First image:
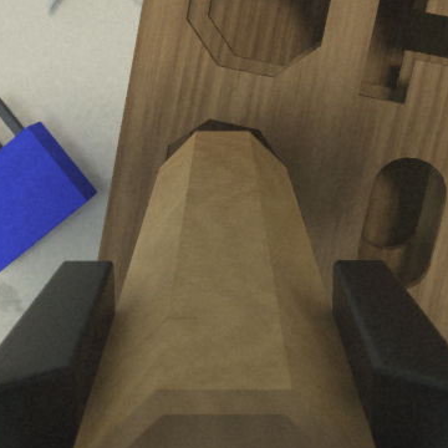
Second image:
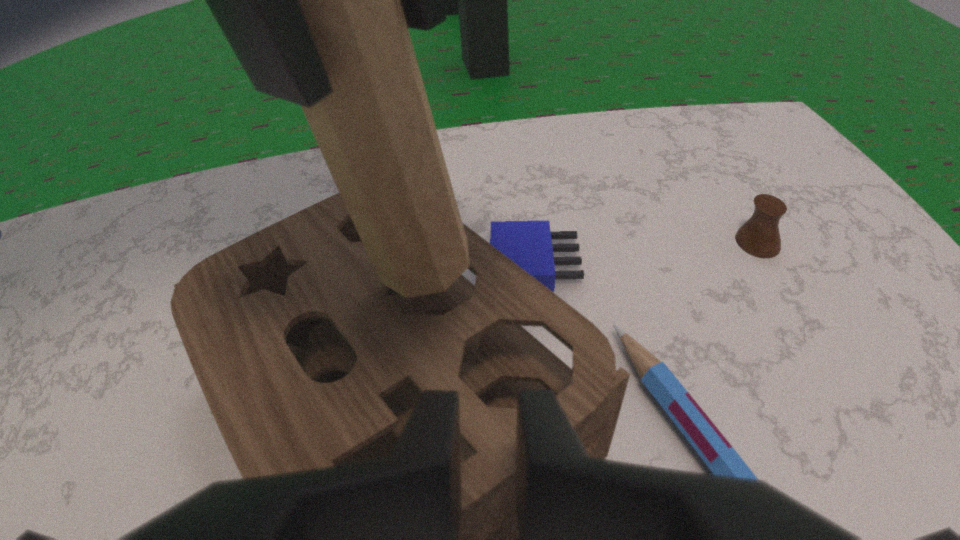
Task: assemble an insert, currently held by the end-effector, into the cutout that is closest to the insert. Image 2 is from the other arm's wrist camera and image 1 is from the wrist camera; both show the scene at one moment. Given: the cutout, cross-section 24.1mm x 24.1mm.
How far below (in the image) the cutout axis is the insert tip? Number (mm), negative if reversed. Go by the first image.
-0.6
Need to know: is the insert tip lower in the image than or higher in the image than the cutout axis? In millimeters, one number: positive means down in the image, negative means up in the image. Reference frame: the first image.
-0.6
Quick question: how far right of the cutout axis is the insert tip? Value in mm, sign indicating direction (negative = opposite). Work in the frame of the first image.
1.3
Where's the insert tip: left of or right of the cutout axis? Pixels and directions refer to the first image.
Right
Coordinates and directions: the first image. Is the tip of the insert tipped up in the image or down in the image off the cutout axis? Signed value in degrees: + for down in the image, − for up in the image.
-2.0
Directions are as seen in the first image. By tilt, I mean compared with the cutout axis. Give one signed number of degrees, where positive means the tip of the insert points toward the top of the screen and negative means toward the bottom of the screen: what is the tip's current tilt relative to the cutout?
2.0
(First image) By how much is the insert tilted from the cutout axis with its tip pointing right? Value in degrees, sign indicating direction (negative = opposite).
-8.9
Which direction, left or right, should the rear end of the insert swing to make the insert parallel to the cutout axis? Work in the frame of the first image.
Left
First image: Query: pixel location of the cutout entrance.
(222,183)
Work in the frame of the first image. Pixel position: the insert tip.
(222,191)
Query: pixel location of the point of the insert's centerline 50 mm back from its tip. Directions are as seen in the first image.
(223,308)
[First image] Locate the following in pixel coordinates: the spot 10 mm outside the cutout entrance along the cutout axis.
(214,196)
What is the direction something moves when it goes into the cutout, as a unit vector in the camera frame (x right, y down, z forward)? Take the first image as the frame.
[0.17, -0.12, 0.98]
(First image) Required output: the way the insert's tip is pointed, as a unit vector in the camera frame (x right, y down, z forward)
[0.01, -0.15, 0.99]
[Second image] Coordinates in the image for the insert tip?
(425,263)
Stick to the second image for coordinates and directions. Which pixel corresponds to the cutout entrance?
(431,282)
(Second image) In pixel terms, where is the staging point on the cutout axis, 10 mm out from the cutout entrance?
(426,254)
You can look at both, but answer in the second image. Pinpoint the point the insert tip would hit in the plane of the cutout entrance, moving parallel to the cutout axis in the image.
(429,285)
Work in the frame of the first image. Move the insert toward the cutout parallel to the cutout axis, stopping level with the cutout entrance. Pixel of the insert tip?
(229,181)
